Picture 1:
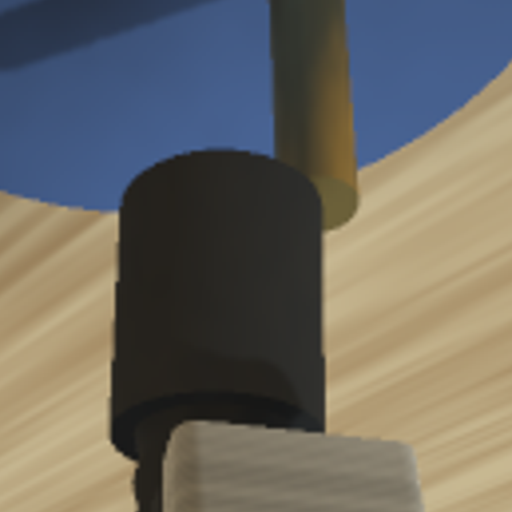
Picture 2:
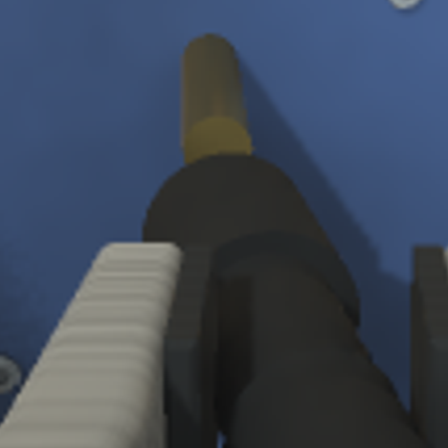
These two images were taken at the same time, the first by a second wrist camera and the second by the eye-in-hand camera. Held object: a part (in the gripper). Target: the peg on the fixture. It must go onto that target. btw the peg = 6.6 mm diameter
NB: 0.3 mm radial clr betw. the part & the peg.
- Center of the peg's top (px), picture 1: (317, 205)
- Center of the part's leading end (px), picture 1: (220, 209)
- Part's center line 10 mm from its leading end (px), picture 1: (218, 321)
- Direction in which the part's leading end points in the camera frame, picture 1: [0.03, -0.94, 0.33]
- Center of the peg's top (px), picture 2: (217, 149)
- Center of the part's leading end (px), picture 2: (225, 231)
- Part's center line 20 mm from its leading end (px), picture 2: (266, 325)
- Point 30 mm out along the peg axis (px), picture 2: (229, 286)
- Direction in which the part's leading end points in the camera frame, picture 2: [-0.24, -0.18, 0.96]
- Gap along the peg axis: 1.2 mm
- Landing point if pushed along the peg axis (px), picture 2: (225, 226)
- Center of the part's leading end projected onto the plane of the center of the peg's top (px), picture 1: (220, 198)
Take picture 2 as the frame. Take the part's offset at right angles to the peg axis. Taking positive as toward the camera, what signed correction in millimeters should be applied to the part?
+7.8 mm
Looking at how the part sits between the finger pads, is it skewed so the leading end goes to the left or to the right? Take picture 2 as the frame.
Left
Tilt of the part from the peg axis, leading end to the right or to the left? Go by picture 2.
Left
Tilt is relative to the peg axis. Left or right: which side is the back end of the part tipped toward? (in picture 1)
Left
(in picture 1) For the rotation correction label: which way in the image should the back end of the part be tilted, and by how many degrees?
Right, 2°
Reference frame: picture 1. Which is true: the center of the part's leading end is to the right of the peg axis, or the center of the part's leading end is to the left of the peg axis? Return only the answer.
Left
